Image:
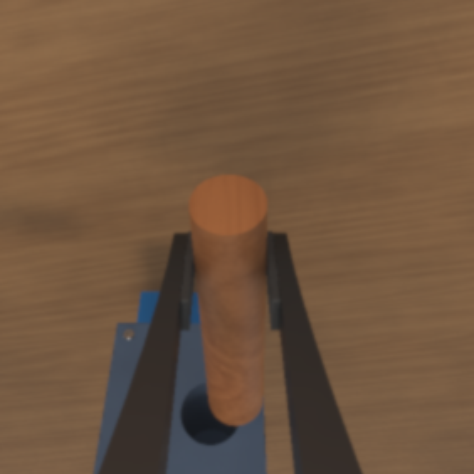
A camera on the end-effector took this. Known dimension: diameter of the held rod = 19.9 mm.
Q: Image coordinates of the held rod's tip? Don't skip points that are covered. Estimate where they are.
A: (235,396)

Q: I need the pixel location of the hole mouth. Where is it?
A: (210,412)

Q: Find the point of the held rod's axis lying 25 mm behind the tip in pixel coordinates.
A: (234,361)

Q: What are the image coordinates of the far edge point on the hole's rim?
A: (212,382)

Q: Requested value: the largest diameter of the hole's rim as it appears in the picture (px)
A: 63

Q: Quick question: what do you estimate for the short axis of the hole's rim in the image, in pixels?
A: 60

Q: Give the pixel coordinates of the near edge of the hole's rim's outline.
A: (209,445)

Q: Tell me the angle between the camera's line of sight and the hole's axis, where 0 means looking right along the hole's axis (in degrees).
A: 23

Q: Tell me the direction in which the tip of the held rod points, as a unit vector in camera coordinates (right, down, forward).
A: [0.02, 0.78, 0.62]

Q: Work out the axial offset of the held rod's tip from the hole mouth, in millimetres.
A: 2.4

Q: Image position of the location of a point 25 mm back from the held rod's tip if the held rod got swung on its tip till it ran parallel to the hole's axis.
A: (237,362)

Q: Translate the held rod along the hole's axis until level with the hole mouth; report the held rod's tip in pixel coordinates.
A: (235,399)

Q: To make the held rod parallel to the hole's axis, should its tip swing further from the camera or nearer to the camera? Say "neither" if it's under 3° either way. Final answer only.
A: neither

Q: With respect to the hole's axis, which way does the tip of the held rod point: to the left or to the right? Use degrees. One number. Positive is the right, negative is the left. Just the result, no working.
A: 2

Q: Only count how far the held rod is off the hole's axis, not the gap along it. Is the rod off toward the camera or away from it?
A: away

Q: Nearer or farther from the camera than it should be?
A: farther

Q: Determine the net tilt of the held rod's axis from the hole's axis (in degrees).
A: 2
